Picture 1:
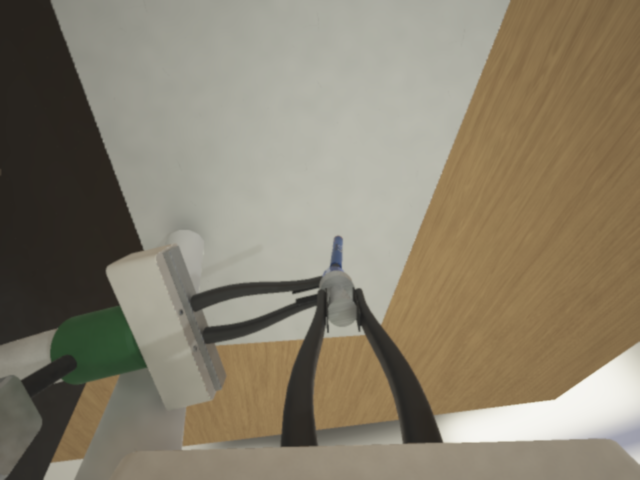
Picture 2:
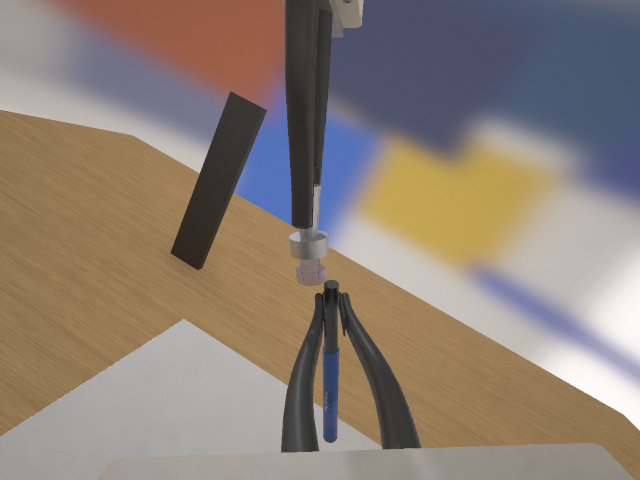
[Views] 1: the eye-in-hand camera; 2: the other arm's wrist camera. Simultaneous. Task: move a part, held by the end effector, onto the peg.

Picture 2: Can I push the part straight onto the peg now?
No. Tilt the part's tail end 7° towards the camera, pivoting on its leading end. Shift the part 14 mm right and 3 mm towards the camera. Then guide it straight on.
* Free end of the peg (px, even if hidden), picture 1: (333, 292)
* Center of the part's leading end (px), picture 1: (334, 277)
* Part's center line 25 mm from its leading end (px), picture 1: (336, 289)
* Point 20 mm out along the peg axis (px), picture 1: (332, 304)
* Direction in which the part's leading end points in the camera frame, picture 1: [-0.03, -0.21, 0.98]
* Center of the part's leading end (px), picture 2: (311, 279)
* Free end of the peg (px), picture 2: (331, 284)
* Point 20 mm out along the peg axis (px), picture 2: (331, 257)
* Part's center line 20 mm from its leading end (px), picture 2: (309, 252)
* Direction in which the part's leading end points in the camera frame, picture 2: [0.04, 0.95, 0.31]
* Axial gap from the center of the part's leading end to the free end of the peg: 1 mm
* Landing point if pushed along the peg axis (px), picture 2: (311, 281)
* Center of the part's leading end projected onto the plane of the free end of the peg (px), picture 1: (334, 277)
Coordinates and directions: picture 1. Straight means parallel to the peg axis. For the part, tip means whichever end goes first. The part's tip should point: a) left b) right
b
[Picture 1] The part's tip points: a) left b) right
a
